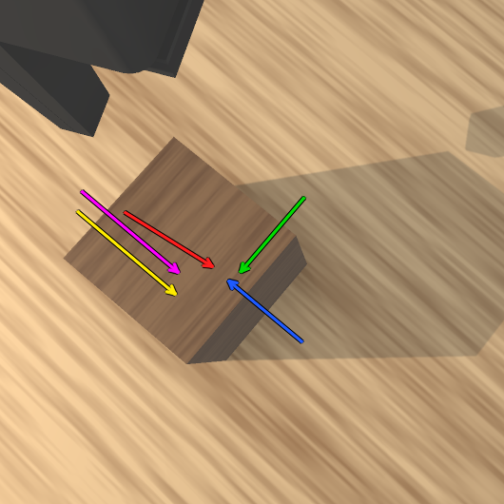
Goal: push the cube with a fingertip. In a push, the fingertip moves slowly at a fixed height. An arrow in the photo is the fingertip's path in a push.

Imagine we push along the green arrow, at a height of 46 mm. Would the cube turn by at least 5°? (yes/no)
yes
